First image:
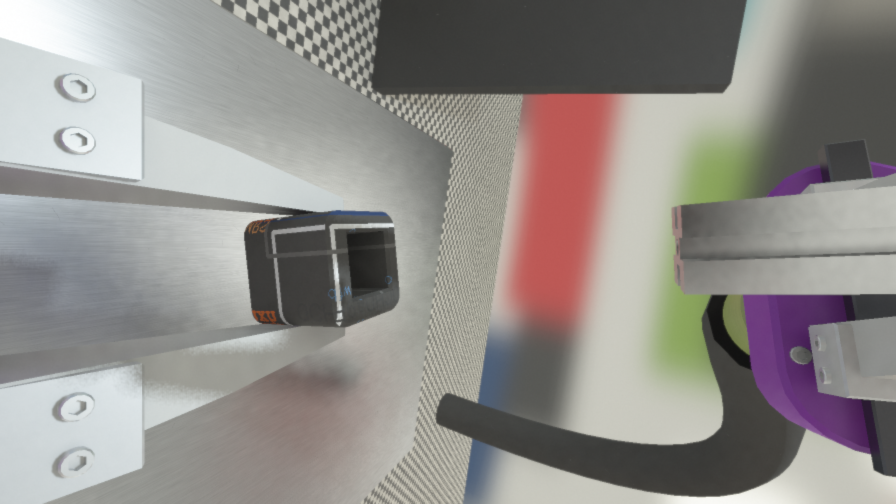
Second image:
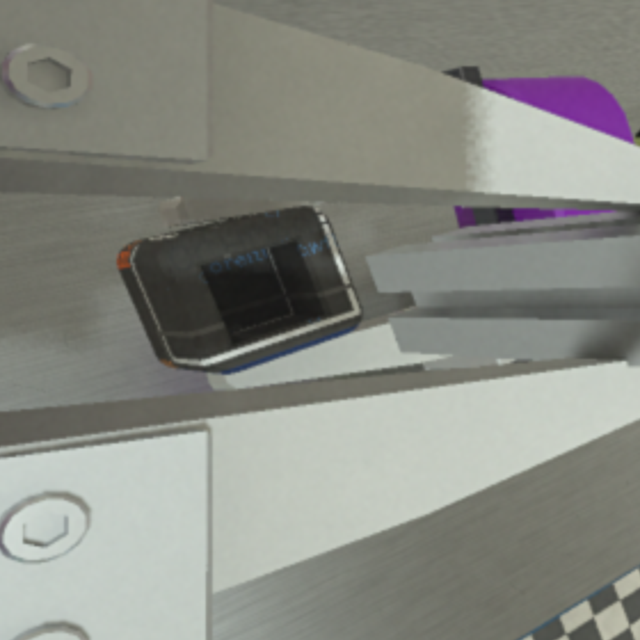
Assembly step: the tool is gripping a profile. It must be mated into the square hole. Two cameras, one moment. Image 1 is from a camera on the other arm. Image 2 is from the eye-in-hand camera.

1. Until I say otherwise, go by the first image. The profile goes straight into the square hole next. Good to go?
Yes. It's lined up and straight, so push it straight in.
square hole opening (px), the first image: [371, 262]
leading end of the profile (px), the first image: [677, 247]
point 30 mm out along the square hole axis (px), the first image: [479, 256]
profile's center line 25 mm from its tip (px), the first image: [863, 238]
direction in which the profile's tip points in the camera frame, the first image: [-0.90, 0.05, 0.43]
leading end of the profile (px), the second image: [434, 287]
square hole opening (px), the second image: [267, 291]
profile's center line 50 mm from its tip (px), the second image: [634, 282]
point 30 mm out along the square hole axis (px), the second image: [330, 289]
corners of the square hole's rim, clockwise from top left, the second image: [201, 265], [298, 240], [327, 314], [234, 345]
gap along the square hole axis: 68.8 mm
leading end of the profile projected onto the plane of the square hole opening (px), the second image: [265, 291]
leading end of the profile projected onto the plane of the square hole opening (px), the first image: [371, 262]
